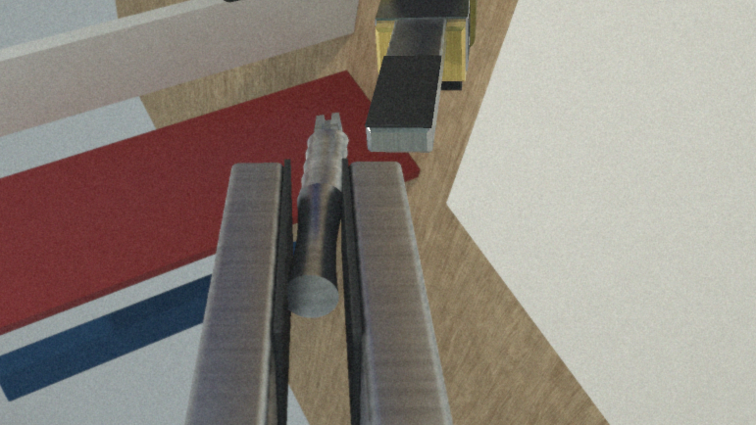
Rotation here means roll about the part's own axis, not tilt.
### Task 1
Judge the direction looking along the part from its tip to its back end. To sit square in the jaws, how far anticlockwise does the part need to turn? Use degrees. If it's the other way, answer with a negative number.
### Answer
11
